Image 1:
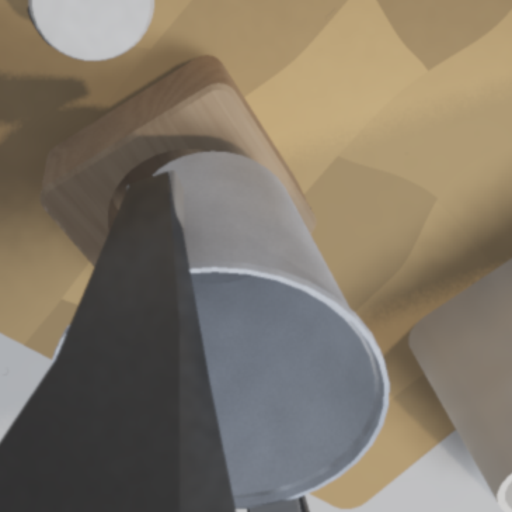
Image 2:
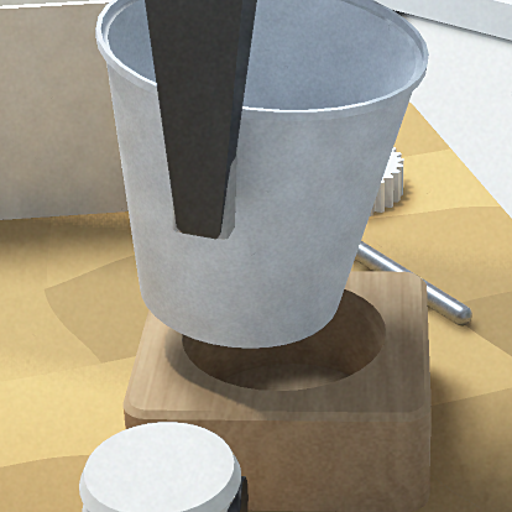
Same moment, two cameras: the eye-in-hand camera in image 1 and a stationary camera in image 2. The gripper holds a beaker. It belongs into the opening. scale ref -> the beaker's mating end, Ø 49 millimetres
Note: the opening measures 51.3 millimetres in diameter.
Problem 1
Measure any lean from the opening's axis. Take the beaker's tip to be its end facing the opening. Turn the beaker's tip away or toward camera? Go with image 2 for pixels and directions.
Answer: toward

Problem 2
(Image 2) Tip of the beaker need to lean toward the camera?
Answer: Yes

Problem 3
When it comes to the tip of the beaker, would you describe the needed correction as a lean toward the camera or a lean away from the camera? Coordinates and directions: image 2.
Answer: Toward

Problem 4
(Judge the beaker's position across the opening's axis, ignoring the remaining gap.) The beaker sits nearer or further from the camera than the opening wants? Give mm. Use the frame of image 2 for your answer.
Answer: Nearer, 1 mm.

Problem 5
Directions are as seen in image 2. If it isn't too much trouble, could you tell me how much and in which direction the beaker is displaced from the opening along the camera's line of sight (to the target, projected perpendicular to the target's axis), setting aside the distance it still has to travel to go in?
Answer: 1 mm toward the camera

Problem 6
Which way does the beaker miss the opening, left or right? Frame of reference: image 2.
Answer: left

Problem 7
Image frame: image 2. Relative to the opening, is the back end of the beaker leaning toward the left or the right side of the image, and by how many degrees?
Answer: Toward the right side, 7 degrees
